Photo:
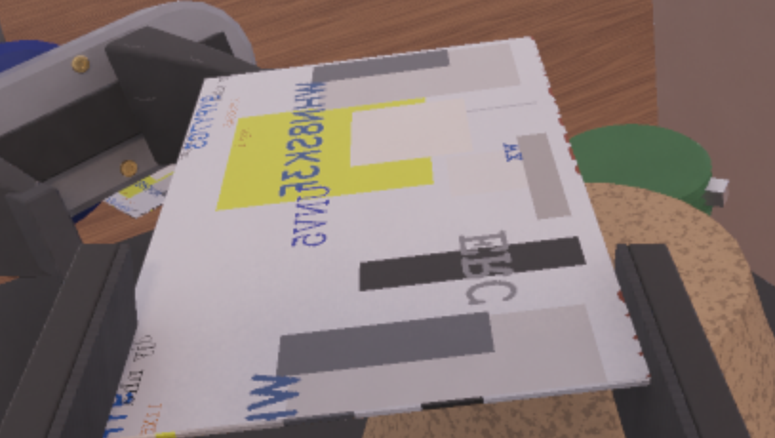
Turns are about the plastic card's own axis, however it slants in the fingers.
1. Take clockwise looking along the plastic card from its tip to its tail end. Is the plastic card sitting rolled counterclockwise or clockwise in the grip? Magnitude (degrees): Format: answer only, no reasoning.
8.0° clockwise
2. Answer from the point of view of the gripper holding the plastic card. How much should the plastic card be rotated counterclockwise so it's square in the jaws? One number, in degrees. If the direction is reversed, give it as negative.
-8.0
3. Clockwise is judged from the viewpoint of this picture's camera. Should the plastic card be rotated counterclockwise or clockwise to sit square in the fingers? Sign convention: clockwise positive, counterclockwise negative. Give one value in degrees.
8.0
